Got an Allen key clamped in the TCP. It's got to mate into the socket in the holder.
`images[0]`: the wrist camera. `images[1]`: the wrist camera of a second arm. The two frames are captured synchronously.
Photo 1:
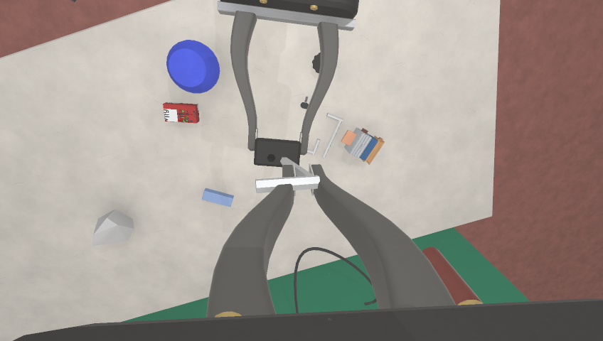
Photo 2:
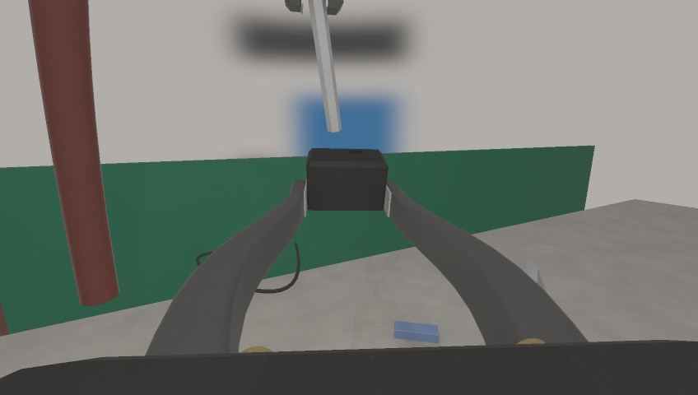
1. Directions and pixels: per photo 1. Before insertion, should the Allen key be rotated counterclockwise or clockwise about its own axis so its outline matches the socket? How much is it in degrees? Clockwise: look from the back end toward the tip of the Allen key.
Can't tell exactly from this view: probably between 18° clockwise and 10° counterclockwise. A closer look or another angle would help.
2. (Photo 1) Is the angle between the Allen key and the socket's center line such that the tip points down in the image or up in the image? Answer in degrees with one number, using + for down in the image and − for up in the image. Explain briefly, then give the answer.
Tip at (284, 161)
50 mm back along its center line: (300, 173)
If it were straight, that would be at (286, 171)
The difference has a component of 3.0 px down in the image
At about 1.86 px/mm, that's 3.0 / 1.86 = 1.6 mm
Its back end leans asin(1.6 / 50) = 2° that way, so its tip points up in the image
Final answer: -2
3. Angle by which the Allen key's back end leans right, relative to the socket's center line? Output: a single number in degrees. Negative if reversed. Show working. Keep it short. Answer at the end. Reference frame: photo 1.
Tip at (284, 161)
50 mm back along its center line: (300, 173)
If it were straight, that would be at (286, 171)
The difference has a component of 14.6 px right
At about 1.88 px/mm, that's 14.6 / 1.88 = 7.8 mm
Its back end leans asin(7.8 / 50) = 9° that way, so its tip points left
Final answer: 9
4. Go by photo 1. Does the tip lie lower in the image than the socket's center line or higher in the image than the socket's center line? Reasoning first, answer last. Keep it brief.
Tip at (284, 161), socket at (271, 158)
Gap along the axis ≈ 9.3 mm
Pushed straight in, it lands at (284, 159)
Its miss has a component of 1.8 px down in the image
Scale that way ≈ 1.31 px/mm
Offset = 1.8 / 1.31 = 1.4 mm
Final answer: lower
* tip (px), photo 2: (334, 131)
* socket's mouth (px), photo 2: (355, 152)
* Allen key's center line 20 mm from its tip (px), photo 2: (328, 83)
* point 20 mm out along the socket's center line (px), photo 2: (358, 107)
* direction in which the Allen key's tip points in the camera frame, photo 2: [0.12, 0.89, 0.45]
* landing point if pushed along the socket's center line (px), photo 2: (334, 151)
